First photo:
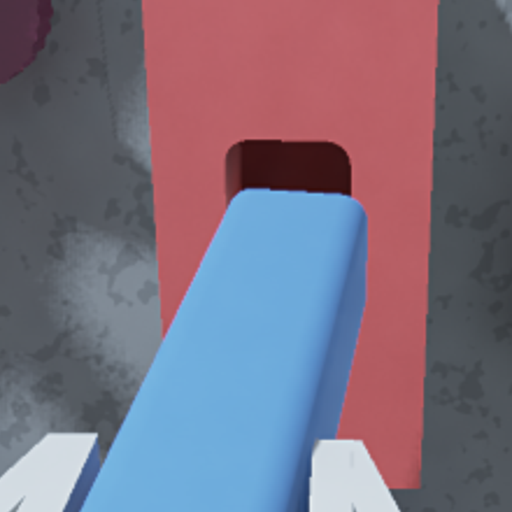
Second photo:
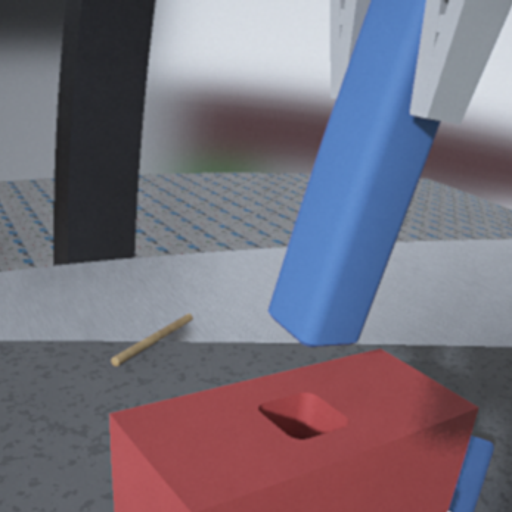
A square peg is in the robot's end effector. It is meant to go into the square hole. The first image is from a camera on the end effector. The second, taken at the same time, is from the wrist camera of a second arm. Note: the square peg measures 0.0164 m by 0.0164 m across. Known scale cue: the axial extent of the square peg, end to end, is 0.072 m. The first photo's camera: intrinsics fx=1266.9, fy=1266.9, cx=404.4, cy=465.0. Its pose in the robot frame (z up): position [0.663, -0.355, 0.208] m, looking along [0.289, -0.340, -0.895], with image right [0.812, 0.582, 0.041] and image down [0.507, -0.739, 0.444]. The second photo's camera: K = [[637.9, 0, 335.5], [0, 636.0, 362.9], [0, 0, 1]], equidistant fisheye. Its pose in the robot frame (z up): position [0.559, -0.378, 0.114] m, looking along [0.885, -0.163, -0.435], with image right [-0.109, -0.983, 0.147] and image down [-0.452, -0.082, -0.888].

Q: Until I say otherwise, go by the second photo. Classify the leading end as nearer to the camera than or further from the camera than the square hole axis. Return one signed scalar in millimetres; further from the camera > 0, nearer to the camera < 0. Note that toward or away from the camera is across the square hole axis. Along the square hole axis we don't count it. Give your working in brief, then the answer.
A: The second photo: leading end at (311, 329), square hole at (303, 414)
The first photo: leading end at (299, 253), square hole at (288, 203)
Let g be the gap along the axis, d the offset away from the second photo's camera, and s the offset to the right in the second photo
s ≈ -0.9 mm
In the second photo it looks 18.3 mm out along the axis: 0.86 g + 0.51 d = 18.3
In the first photo it looks 2.3 mm across the axis (right is positive): 0.85 d - 0.53 s = 2.3
Solving: g = 20.0 mm, d = 2.1 mm
Final answer: 2.1

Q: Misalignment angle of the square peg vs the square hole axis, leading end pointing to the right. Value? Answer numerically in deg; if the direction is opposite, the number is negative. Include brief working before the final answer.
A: Leading end at (311, 329)
50 mm back along its center line: (390, 104)
If it were straight, that would be at (347, 94)
The difference has a component of 44.5 px to the right
At about 5.21 px/mm, that's 44.5 / 5.21 = 8.5 mm
Its rear end leans asin(8.5 / 50) = 10° that way, so its leading end points to the left
Final answer: -10

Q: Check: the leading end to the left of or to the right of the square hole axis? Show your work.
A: Leading end at (311, 329), square hole at (303, 414)
Gap along the axis ≈ 20.1 mm
Pushed straight in, it lands at (300, 409)
Its miss has a component of 4.0 px to the left
Scale that way ≈ 4.41 px/mm
Offset = 4.0 / 4.41 = 0.9 mm
Final answer: Left
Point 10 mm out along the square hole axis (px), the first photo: (285, 223)
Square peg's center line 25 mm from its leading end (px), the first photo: (265, 354)
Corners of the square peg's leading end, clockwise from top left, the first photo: (239, 193), (359, 201), (357, 310), (243, 302)
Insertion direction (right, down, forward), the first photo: [-0.04, -0.44, 0.90]
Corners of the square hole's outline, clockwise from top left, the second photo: (252, 405), (309, 390), (355, 423), (296, 442)
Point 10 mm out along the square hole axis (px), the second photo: (309, 376)
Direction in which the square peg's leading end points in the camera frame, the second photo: [-0.31, 0.85, 0.42]
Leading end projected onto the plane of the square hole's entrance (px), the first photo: (304, 209)

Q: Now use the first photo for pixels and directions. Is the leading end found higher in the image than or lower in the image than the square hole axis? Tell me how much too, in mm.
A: 0.8 mm lower

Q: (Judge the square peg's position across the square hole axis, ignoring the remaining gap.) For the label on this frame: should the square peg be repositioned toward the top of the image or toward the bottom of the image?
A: Top
